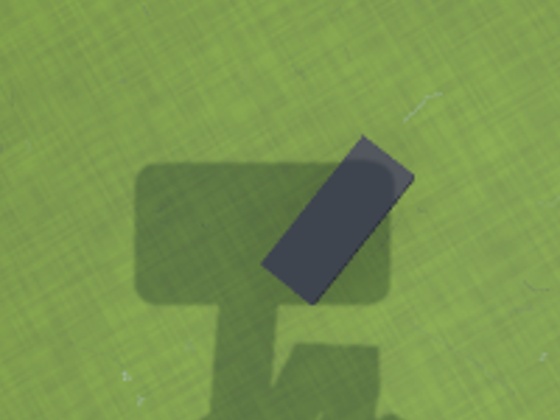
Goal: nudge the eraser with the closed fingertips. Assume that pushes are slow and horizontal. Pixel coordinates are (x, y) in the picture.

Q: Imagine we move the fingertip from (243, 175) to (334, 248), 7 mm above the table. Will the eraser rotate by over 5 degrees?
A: Yes.
